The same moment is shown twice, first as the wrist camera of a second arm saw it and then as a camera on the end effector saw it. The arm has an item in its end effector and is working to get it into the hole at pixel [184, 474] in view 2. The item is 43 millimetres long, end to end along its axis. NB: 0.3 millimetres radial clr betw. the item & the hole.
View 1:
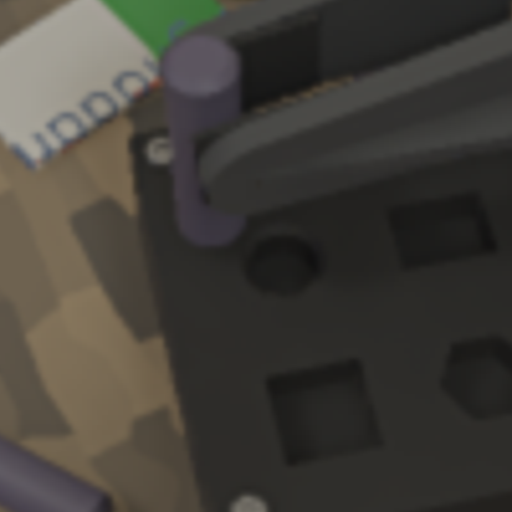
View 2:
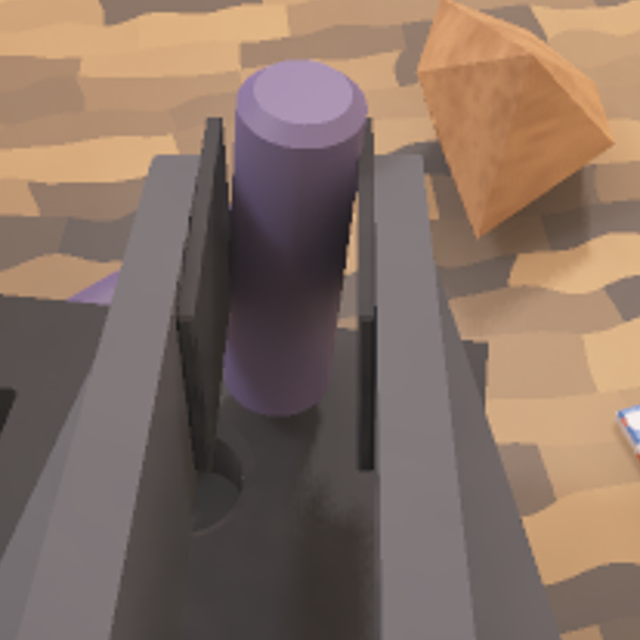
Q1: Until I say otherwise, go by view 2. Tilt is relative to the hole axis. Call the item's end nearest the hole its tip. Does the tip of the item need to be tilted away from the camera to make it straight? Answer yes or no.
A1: no
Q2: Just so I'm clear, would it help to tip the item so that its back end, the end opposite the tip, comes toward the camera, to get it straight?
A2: No
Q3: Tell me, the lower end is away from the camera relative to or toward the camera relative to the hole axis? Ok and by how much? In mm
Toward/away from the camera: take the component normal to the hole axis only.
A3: Away, 8.2 mm
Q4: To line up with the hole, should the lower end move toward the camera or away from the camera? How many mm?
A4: Toward, 8.2 mm
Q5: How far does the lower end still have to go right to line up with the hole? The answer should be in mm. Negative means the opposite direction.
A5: -11.0
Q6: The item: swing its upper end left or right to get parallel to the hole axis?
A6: Left
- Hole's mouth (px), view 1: [283, 260]
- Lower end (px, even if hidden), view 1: [211, 223]
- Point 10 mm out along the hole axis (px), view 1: [284, 232]
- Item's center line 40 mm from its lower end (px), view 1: [200, 69]
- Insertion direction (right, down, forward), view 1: [-0.03, 0.40, 0.91]
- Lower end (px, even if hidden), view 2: [276, 379]
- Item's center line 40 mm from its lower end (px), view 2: [301, 113]
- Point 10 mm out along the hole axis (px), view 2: [175, 418]
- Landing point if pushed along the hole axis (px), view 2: [277, 397]
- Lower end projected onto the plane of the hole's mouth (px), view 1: [212, 233]
